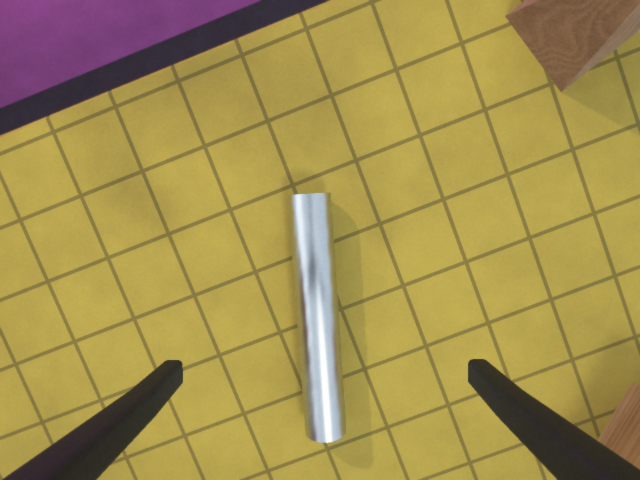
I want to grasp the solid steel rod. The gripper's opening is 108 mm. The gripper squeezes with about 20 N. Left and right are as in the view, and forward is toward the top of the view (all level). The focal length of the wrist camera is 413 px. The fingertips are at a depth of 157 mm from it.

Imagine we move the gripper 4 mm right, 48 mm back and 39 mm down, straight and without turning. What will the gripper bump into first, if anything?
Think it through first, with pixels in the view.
Path of the gripper's tip: (324, 372) to (332, 435)
Height above the table: 87 mm to 48 mm
Nothing is in the way.
Answer: Nothing
